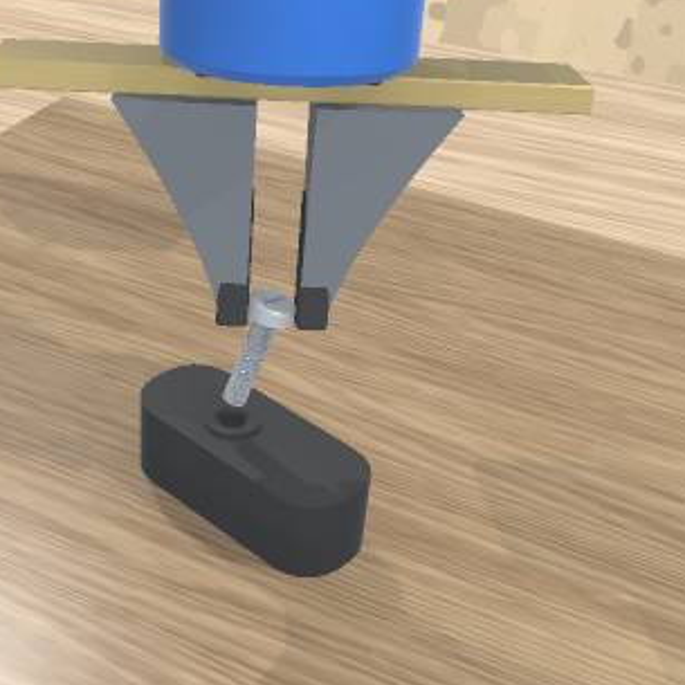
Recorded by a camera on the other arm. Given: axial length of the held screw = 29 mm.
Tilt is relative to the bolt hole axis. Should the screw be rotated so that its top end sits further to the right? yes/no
no
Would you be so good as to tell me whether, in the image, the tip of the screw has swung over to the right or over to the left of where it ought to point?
It has swung 16.3° over to the left.
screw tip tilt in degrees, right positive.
-16.3
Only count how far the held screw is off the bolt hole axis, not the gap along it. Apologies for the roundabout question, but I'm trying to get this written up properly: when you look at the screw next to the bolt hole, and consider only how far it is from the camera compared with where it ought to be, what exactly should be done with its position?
Move it farther from the camera
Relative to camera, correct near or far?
Far
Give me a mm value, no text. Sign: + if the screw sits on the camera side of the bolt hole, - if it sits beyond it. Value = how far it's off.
2.9
